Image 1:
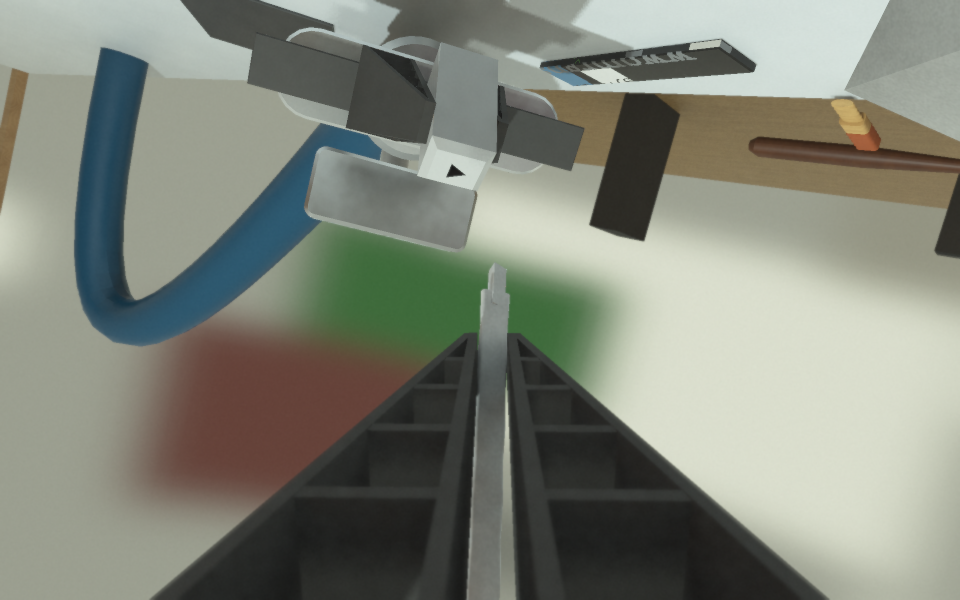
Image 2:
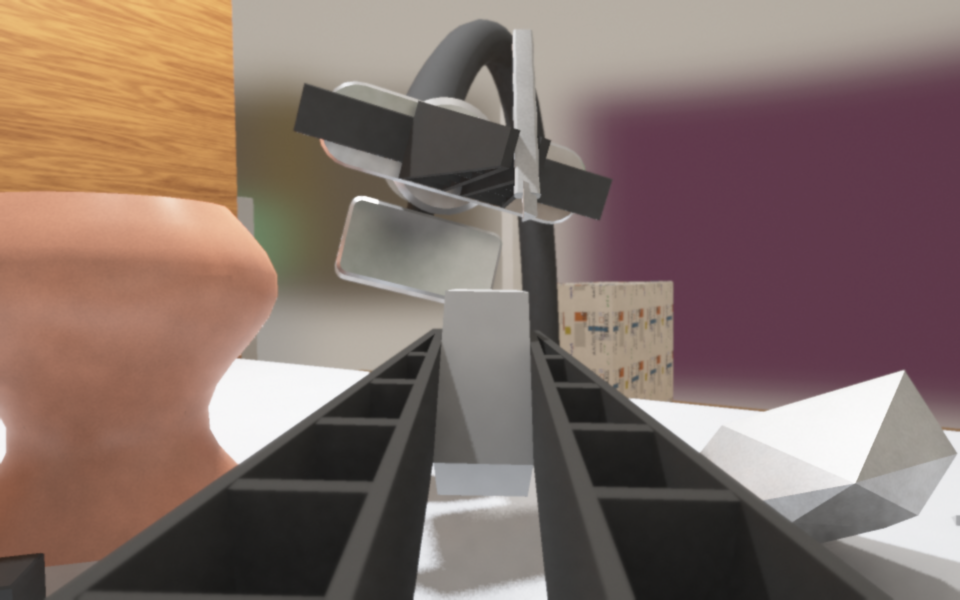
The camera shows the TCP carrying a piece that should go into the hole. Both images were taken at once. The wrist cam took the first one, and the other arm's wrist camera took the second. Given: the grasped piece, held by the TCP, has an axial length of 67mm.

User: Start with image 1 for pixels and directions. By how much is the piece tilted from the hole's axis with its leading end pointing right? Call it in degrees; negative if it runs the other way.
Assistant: 1
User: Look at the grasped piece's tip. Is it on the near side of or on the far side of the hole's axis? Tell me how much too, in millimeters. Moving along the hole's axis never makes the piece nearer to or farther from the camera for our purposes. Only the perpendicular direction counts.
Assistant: 2.3 mm to the near side
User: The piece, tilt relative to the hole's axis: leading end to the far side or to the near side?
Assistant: near side
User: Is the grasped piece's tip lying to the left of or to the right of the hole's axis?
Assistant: right
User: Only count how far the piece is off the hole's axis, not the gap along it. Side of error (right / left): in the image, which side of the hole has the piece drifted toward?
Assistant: Right
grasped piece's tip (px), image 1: (496, 267)
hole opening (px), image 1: (454, 172)
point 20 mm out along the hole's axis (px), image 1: (449, 240)
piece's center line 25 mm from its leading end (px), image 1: (491, 380)
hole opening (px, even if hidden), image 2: (486, 303)
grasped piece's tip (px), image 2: (527, 216)
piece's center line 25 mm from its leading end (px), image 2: (525, 138)
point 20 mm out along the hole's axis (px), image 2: (487, 226)
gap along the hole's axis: 28.1 mm
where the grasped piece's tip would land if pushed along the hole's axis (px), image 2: (531, 319)
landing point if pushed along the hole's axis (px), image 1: (498, 167)
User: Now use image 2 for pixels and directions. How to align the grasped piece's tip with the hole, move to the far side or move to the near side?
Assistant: near side
